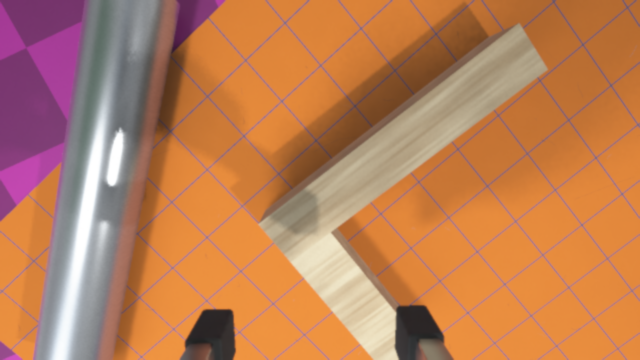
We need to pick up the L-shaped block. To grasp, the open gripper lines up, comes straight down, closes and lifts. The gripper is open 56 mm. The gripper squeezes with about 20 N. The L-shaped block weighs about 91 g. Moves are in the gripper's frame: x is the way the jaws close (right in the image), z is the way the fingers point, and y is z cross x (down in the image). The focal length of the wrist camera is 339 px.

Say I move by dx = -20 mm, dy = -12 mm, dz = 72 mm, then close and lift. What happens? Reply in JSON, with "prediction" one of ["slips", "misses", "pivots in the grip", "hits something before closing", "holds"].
{"prediction": "hits something before closing"}
